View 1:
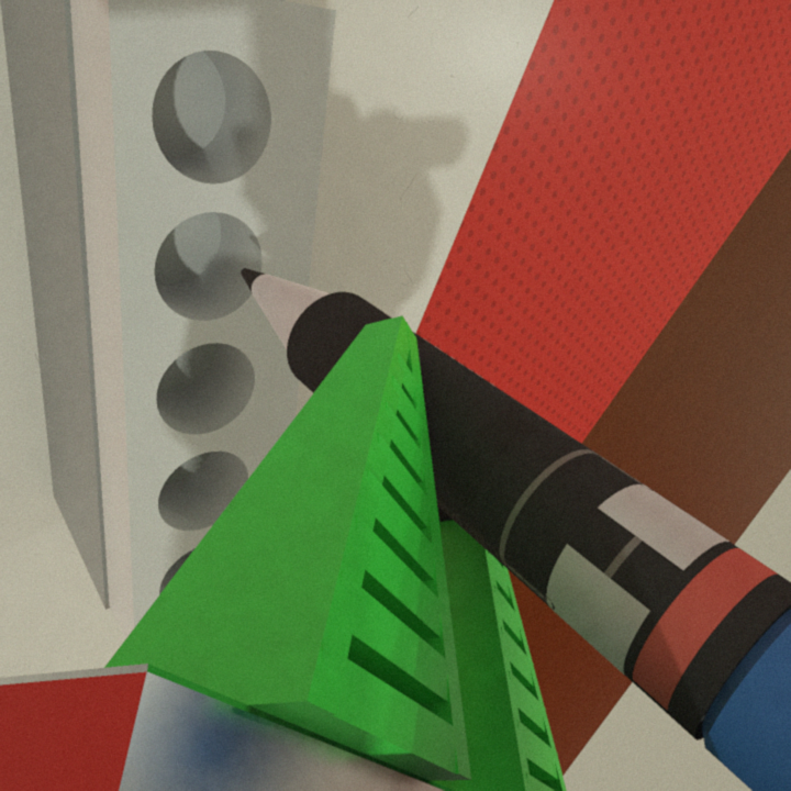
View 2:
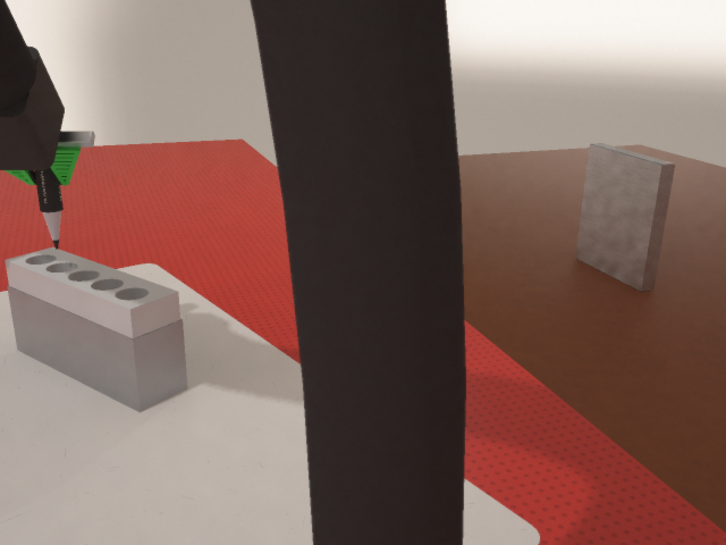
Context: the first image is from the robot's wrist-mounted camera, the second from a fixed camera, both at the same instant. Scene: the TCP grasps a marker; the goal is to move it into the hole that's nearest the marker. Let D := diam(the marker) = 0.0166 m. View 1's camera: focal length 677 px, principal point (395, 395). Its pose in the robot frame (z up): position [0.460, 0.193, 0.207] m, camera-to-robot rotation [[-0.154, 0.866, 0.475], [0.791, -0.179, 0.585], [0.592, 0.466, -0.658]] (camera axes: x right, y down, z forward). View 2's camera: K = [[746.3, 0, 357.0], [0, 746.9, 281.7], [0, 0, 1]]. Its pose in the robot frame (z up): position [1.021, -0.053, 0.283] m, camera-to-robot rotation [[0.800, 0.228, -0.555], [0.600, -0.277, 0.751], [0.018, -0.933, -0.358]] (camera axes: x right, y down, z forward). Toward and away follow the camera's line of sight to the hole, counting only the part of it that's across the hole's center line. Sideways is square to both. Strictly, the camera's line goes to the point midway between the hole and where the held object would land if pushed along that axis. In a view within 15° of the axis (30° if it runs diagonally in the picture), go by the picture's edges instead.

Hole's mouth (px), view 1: (210, 268)
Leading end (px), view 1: (244, 272)
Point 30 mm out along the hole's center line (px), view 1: (280, 326)
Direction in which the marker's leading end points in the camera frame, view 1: [-0.59, -0.47, 0.66]
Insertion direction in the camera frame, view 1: [-0.59, -0.47, 0.66]
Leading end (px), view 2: (57, 248)
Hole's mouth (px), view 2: (61, 267)
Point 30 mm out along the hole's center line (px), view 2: (57, 230)
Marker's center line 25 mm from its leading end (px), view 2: (52, 217)
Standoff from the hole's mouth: 14.2 mm
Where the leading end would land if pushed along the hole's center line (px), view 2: (59, 266)
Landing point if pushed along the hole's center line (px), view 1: (213, 248)
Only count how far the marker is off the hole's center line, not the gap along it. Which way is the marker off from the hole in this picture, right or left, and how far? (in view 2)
Left, 1.7 mm
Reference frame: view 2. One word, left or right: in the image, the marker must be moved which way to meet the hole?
right
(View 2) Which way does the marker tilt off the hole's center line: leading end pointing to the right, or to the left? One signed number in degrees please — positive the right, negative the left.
0
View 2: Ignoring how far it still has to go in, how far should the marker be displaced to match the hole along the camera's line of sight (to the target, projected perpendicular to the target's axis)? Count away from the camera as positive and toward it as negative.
-4.0 mm
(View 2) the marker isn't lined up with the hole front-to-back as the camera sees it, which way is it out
back, away from the camera
